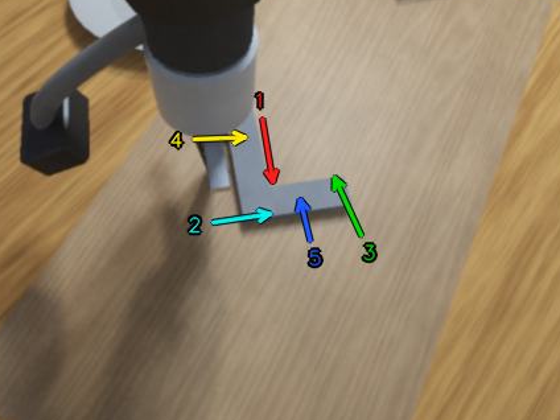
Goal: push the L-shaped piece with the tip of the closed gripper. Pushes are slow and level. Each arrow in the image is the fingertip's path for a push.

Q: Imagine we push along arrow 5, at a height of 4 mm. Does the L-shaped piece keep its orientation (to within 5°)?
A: No
